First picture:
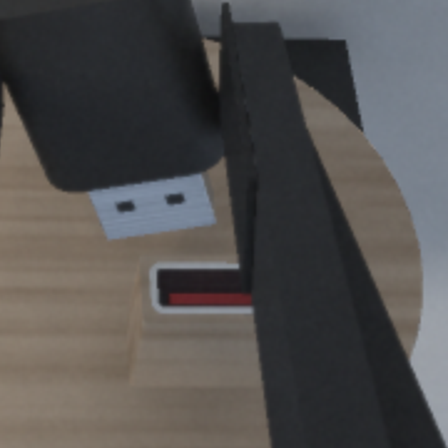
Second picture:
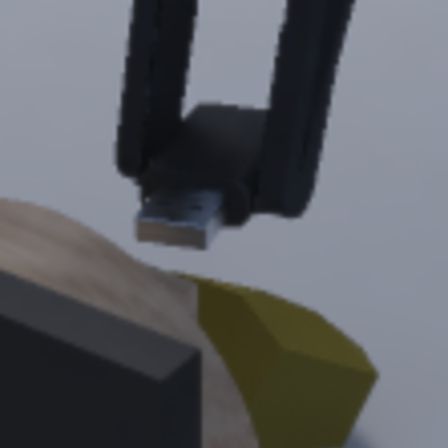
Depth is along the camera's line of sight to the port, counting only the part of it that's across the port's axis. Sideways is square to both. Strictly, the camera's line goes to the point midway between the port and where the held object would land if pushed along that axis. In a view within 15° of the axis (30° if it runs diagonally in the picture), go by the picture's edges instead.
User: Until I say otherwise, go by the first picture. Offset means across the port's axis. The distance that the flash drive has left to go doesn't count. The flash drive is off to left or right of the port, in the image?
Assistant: Left
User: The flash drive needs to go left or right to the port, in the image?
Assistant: Right
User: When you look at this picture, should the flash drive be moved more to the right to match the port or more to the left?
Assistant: right
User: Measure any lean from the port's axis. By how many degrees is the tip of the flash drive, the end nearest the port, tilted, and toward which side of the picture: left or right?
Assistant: 18.2° to the right
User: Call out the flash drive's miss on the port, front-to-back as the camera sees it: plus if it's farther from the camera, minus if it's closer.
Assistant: -2 mm
